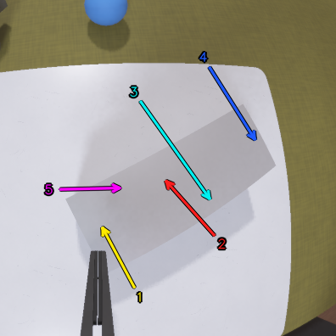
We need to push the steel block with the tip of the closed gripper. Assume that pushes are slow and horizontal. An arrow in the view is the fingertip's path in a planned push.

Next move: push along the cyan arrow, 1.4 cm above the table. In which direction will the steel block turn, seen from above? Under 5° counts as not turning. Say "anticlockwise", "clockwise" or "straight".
clockwise
